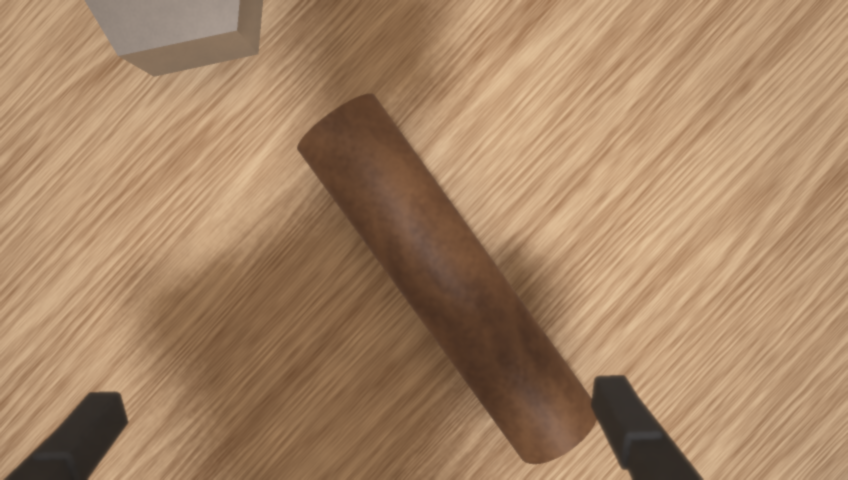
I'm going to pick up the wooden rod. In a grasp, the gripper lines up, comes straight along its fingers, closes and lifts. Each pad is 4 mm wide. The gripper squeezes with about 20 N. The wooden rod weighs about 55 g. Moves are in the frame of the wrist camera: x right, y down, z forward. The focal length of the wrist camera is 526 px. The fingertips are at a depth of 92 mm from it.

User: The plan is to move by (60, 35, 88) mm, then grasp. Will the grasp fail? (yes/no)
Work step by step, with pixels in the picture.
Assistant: Open fingertips: (450, 429) and (686, 421)
Their height above the table: 11 mm
Way in: clear.
The fingers overlap it by 18 mm from their tips.
They only catch its edge, so the first finger pushes it aside.
Answer: yes
